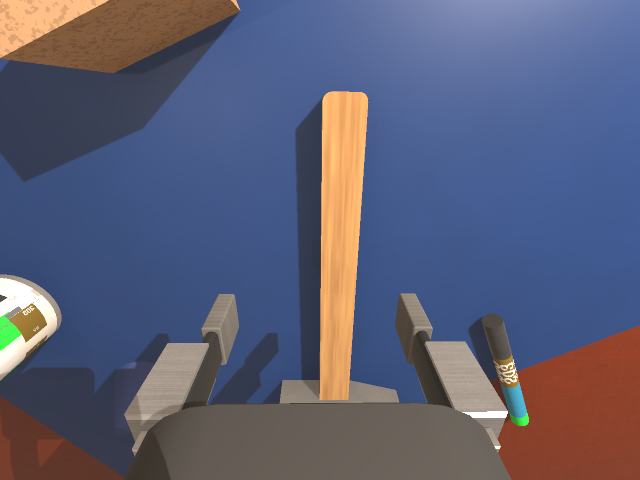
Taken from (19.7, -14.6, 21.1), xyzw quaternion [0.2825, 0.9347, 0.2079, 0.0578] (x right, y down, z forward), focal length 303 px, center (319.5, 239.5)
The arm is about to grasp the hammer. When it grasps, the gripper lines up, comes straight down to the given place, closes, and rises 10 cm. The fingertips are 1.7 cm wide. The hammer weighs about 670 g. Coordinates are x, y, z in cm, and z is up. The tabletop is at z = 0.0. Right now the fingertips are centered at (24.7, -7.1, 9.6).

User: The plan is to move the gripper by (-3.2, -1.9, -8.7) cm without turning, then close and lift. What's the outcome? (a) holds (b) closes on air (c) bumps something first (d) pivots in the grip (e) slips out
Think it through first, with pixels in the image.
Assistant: Open fingertips: (285, 190) and (394, 190)
Their height above the table: 0.9 cm
Way in: clear.
The fingers overlap it by 1.3 cm from their tips.
Width at the pads: 2.5 cm
Once gripped, the pads press on it head-on.
Weight: about 670 g
Center of mass: (329, 389), 18.9 cm horizontally from the middle of where it's gripped
That's more twist than the pads can resist.
Answer: d
